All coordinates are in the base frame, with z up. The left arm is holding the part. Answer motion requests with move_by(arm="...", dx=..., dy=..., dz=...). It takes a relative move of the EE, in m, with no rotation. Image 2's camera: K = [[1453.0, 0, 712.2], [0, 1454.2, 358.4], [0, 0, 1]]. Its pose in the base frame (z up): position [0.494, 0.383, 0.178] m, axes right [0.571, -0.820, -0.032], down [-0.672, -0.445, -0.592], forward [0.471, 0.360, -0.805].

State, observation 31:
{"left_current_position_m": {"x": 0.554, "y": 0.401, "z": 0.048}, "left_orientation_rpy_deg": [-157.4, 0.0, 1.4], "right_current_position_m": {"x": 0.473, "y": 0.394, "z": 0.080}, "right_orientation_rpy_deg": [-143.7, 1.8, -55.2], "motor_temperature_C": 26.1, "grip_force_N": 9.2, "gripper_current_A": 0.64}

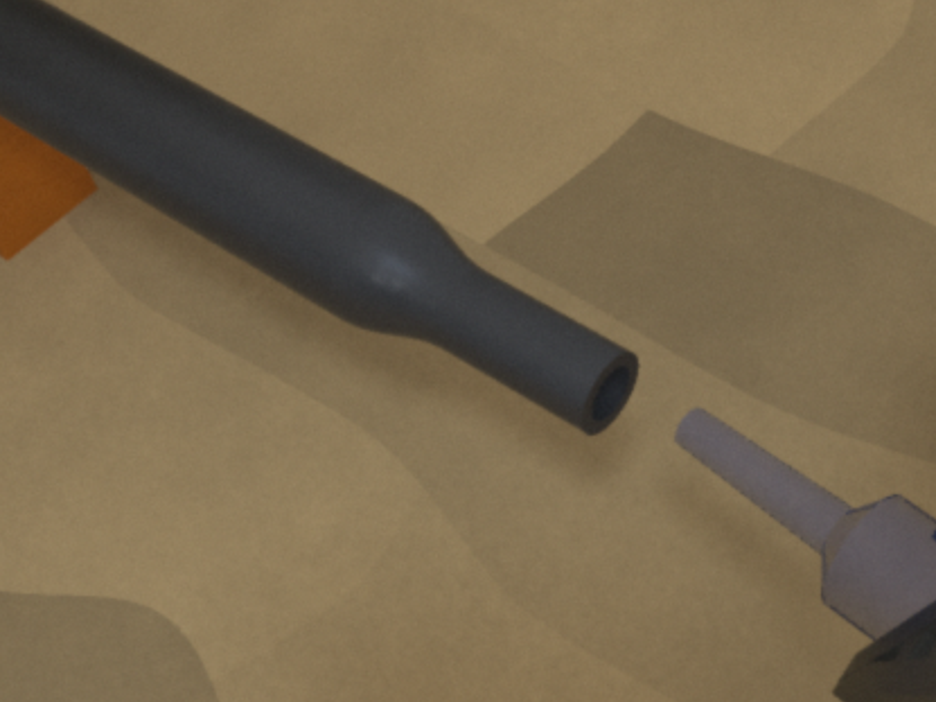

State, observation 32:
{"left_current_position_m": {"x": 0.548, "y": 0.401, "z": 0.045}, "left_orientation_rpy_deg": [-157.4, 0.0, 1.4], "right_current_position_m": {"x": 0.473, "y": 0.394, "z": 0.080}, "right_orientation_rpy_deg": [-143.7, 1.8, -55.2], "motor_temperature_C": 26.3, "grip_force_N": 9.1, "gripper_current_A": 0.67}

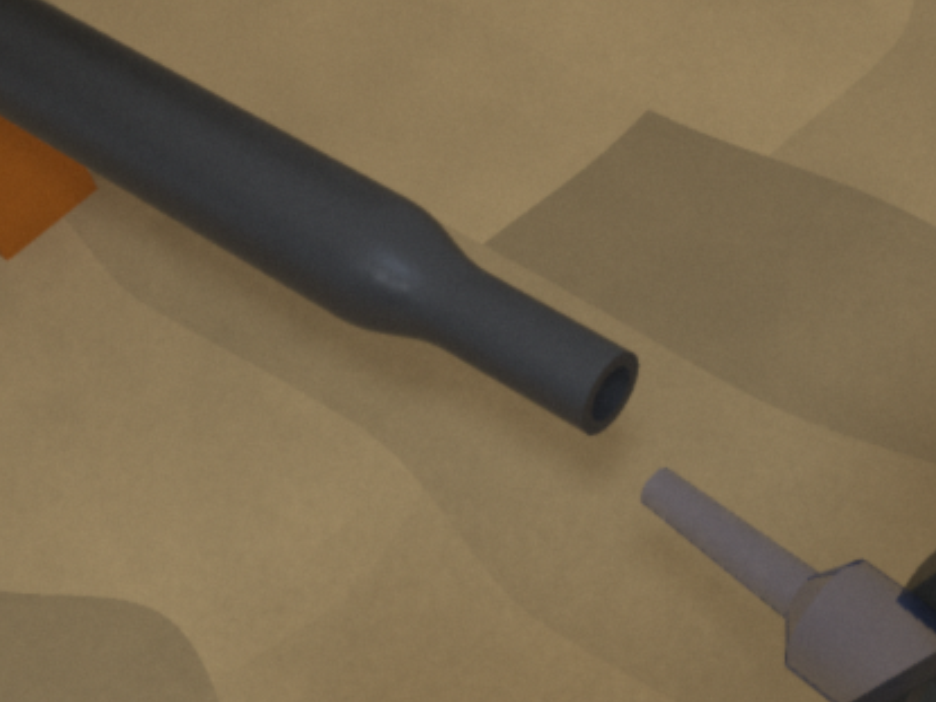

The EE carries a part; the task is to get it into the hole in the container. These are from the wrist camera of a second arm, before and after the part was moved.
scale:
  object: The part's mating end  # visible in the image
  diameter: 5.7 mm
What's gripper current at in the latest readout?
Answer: 0.67 A
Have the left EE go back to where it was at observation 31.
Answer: move_by(arm="left", dx=0.006, dy=0.000, dz=0.003)
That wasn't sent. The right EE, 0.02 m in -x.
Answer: move_by(arm="right", dx=-0.020, dy=0.000, dz=0.000)
